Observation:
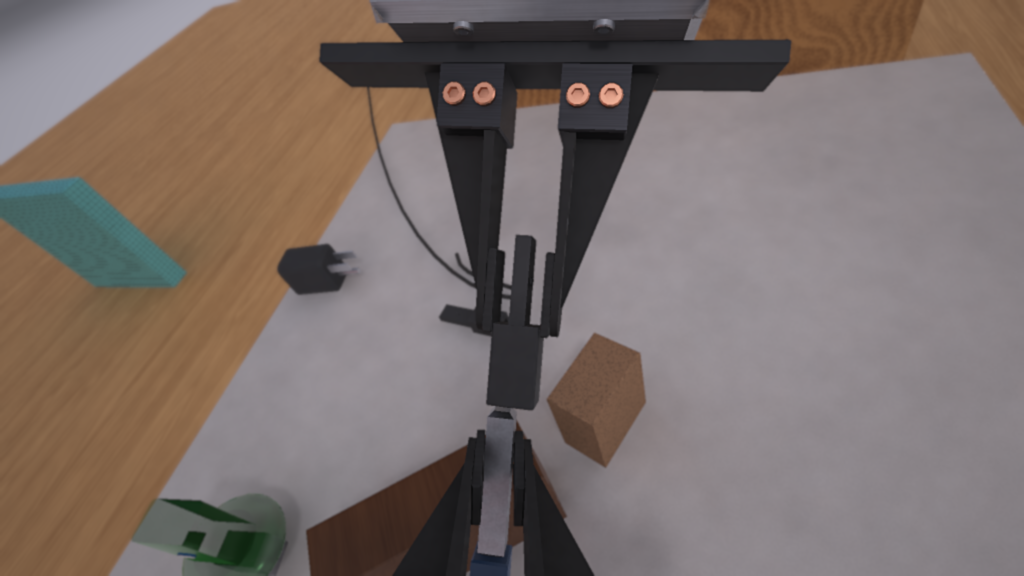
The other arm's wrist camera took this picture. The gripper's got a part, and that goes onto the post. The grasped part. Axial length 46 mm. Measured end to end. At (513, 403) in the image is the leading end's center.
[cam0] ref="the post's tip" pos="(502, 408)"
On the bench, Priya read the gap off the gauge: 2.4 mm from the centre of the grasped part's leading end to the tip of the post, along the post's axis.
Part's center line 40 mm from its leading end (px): (524, 259)
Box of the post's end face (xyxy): [493, 405, 511, 412]
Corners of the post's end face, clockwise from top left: (496, 405), (511, 407), (509, 412), (493, 410)
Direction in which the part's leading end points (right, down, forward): [-0.08, 1.00, -0.01]
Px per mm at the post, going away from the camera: 1.1
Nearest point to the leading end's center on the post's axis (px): (503, 400)
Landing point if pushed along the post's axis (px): (512, 411)
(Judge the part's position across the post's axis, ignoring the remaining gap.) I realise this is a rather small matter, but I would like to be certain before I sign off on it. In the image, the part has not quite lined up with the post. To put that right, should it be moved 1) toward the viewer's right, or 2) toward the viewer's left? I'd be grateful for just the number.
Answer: 2
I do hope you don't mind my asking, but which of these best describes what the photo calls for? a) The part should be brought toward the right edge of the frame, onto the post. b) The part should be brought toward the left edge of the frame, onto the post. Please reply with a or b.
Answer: b
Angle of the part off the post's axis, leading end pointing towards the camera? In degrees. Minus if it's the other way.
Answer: +4
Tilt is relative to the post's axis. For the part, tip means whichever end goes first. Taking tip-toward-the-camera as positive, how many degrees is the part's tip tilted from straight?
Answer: 4 degrees
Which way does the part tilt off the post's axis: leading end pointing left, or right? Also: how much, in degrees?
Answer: 0°
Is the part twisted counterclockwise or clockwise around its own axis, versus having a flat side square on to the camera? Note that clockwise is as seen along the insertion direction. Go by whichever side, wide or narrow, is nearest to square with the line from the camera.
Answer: Clockwise
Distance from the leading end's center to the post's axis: 3 mm
